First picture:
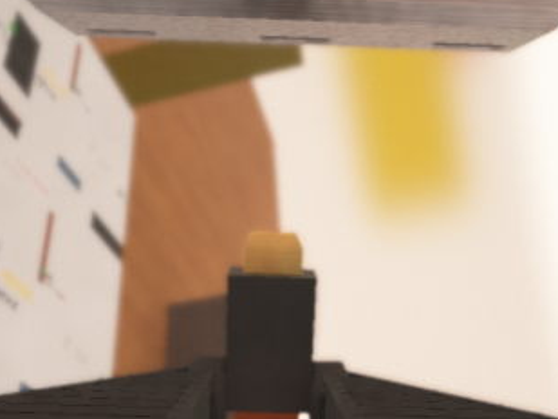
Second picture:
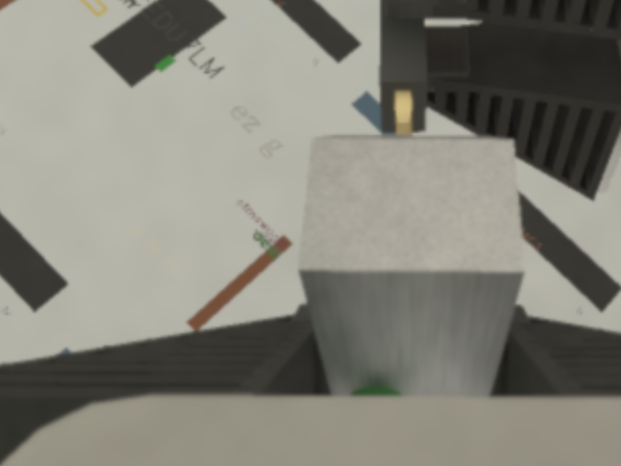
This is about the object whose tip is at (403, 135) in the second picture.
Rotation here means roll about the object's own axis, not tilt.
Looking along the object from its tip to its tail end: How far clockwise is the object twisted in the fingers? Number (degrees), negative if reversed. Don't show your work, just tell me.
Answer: 0
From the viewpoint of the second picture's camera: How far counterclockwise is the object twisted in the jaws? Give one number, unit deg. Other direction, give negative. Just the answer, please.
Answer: 0
